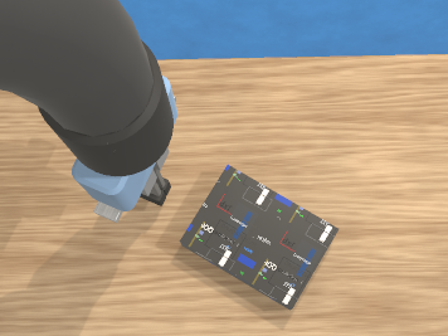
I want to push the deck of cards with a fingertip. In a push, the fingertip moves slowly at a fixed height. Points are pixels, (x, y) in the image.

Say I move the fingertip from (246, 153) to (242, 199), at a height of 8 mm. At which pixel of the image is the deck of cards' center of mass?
(259, 237)

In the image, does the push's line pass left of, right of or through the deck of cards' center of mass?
Left of it

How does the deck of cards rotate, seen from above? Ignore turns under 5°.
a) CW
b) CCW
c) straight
b
